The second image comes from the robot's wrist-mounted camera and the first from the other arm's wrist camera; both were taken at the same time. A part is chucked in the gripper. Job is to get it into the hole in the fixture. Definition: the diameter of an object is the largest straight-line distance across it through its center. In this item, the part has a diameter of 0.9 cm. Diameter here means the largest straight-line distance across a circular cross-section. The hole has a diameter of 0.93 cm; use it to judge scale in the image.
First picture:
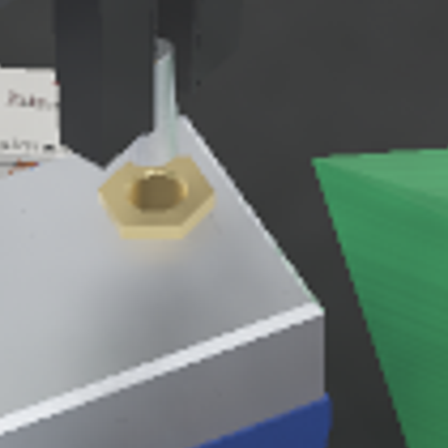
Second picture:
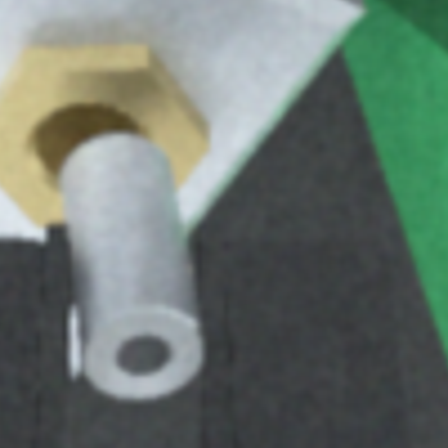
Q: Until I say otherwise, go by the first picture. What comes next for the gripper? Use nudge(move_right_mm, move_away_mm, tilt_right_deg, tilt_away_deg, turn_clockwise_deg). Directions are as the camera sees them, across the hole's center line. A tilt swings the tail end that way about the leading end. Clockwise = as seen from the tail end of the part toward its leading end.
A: nudge(0.2, -3.3, -1, -7, 0)
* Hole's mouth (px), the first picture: x=156, y=190
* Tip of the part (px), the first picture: x=151, y=151
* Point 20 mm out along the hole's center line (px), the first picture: x=148, y=98
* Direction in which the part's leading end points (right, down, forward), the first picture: [0.09, 0.73, 0.68]
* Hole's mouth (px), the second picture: x=89, y=151
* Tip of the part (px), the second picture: x=116, y=179
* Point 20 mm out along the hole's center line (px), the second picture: x=84, y=330
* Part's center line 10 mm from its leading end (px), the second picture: x=129, y=263
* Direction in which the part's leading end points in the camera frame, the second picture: [-0.10, -0.63, 0.77]
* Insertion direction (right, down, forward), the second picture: [0.00, -0.68, 0.73]
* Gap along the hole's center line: 6.0 mm
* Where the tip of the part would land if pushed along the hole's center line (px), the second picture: x=117, y=130
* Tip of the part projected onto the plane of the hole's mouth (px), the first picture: x=154, y=177
